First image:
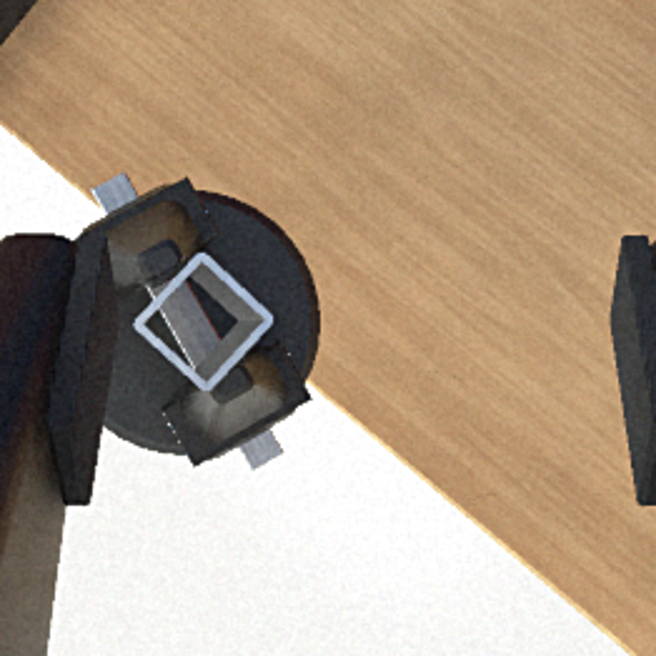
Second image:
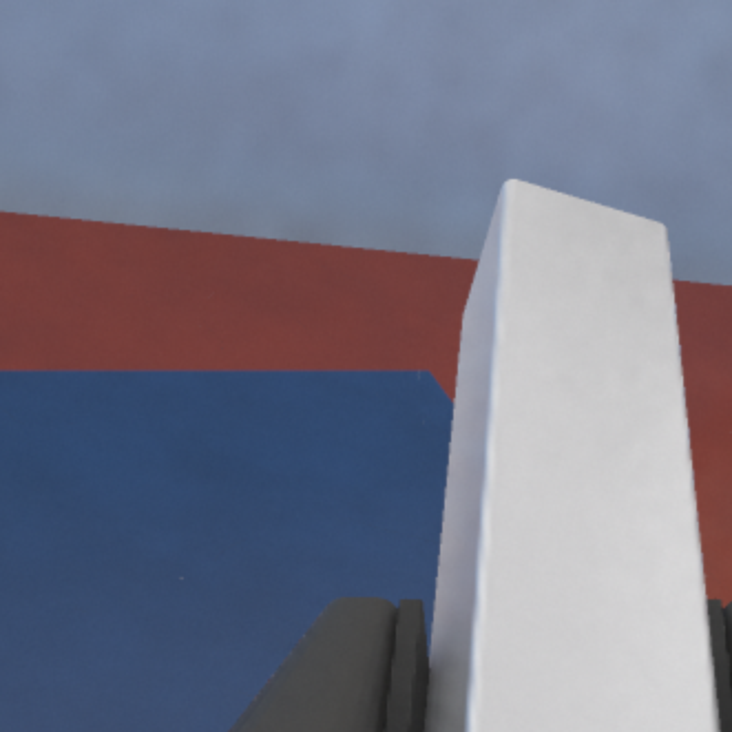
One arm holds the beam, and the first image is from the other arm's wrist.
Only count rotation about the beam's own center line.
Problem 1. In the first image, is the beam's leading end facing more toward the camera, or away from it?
toward
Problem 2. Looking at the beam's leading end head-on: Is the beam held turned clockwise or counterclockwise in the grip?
counterclockwise
